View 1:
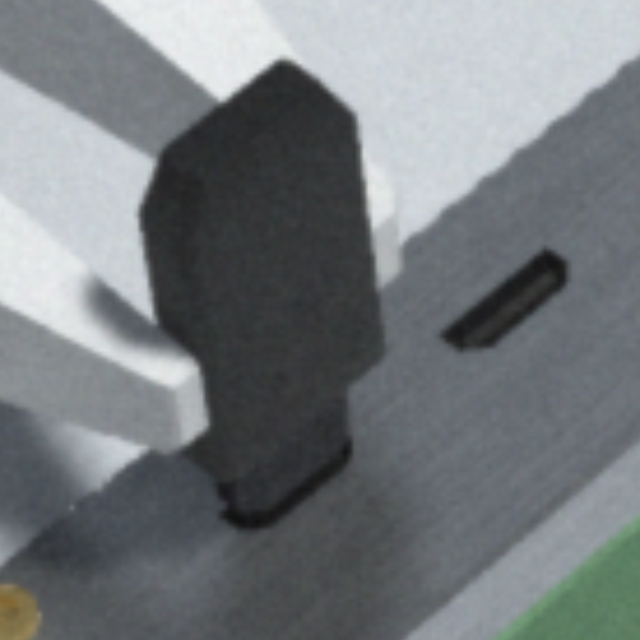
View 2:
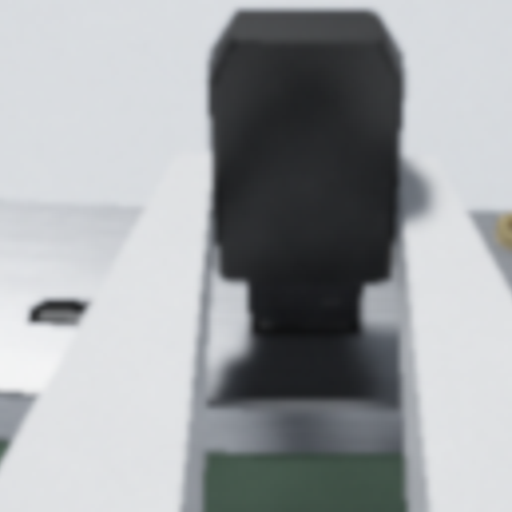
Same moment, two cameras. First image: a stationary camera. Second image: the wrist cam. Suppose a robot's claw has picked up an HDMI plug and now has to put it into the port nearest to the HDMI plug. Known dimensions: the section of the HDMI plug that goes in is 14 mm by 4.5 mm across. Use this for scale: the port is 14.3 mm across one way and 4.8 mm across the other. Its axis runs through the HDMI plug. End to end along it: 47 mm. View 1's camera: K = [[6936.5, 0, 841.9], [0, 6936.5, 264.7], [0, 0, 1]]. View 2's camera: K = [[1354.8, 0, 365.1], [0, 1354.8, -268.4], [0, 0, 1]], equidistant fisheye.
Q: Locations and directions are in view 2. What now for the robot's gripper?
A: It's lined up and straight, so slide it straight in.
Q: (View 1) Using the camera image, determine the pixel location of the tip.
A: [291, 465]
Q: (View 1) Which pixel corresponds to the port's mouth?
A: [292, 481]
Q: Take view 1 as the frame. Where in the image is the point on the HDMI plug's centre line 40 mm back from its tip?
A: [248, 171]
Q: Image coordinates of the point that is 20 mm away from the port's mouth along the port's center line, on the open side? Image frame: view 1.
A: [271, 339]
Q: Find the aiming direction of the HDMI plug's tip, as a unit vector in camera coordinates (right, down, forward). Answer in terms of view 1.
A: [0.03, 0.65, 0.76]
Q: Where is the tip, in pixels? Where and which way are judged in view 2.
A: [305, 308]
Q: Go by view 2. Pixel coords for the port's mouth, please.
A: [305, 320]
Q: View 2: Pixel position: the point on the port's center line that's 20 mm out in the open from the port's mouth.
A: [306, 216]
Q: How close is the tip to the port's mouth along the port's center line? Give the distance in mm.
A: 2.3 mm
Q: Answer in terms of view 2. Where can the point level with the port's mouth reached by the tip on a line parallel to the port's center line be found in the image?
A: [305, 319]
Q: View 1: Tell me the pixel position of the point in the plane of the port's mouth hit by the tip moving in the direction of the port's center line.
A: [294, 481]
